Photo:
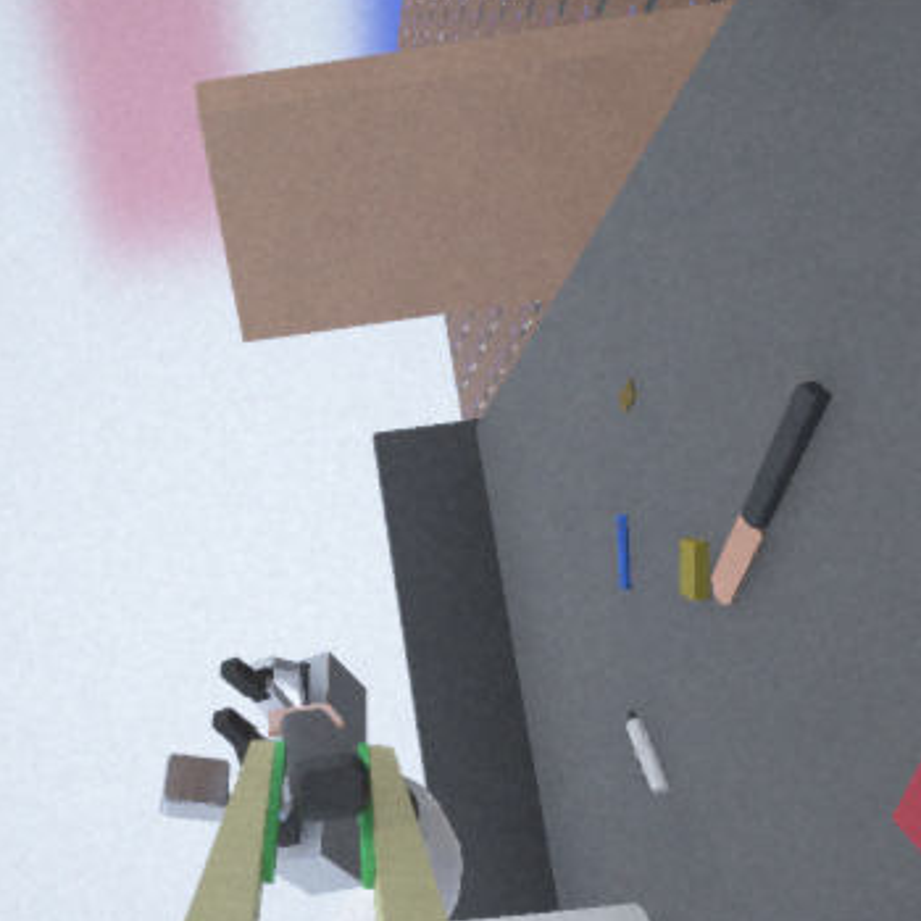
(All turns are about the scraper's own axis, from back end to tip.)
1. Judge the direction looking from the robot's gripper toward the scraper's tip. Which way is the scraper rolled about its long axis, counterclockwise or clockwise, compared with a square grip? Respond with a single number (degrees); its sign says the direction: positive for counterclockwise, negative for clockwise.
9

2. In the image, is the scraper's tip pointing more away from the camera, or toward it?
away
